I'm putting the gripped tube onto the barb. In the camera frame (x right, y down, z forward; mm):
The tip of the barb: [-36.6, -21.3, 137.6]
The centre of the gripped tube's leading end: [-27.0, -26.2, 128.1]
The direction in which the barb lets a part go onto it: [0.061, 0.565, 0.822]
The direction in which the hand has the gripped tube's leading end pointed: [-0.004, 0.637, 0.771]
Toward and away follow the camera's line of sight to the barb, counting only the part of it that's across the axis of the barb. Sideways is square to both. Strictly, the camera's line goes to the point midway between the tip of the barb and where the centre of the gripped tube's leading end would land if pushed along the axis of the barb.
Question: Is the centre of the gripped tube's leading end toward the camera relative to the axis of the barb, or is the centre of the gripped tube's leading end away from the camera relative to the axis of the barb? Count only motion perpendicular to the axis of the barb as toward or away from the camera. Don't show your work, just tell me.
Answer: Toward

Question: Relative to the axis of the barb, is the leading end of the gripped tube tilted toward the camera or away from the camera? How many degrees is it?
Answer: Toward, 3 degrees

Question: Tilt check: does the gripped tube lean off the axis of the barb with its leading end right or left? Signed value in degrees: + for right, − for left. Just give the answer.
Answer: -5

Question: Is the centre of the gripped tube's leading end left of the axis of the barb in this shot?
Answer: No
